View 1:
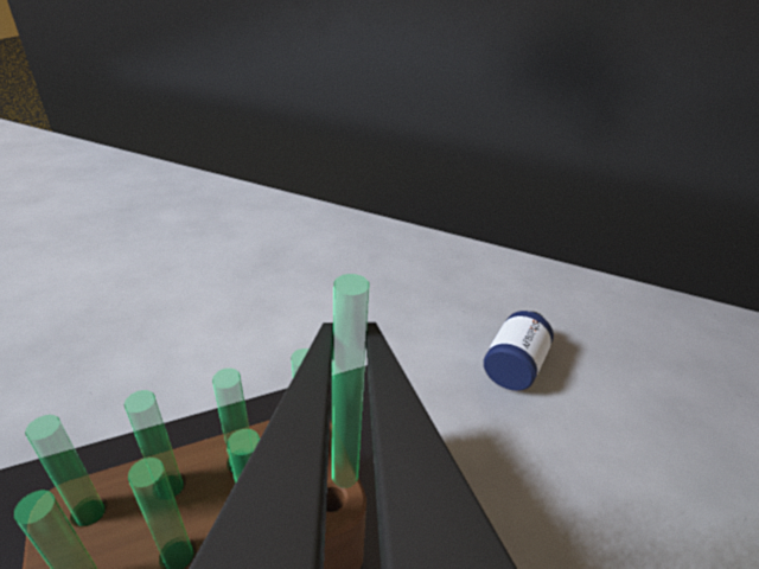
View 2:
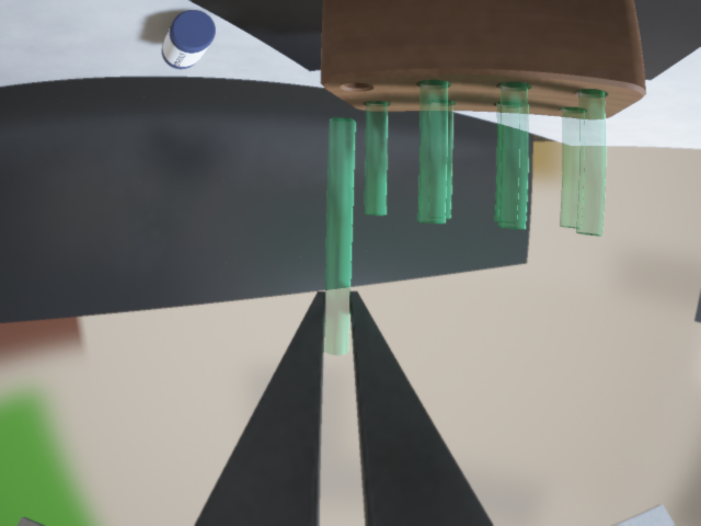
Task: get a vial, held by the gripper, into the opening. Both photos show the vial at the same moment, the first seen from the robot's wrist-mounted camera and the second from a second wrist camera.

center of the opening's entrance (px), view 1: (331, 497)
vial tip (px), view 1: (345, 477)
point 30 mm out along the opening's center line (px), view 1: (330, 442)
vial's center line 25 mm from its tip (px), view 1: (346, 428)
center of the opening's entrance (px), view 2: (356, 87)
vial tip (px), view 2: (342, 119)
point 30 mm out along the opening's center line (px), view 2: (355, 178)
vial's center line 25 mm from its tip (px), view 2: (340, 196)
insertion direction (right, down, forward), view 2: [0.02, -0.98, -0.19]
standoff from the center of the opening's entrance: 11 mm
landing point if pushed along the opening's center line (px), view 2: (343, 87)
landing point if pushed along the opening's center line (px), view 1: (344, 496)
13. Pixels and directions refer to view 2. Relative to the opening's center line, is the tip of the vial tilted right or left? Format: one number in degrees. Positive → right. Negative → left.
0.7
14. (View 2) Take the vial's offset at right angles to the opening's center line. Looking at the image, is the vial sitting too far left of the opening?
Yes
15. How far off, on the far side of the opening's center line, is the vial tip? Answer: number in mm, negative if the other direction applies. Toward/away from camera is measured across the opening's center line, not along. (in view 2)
0
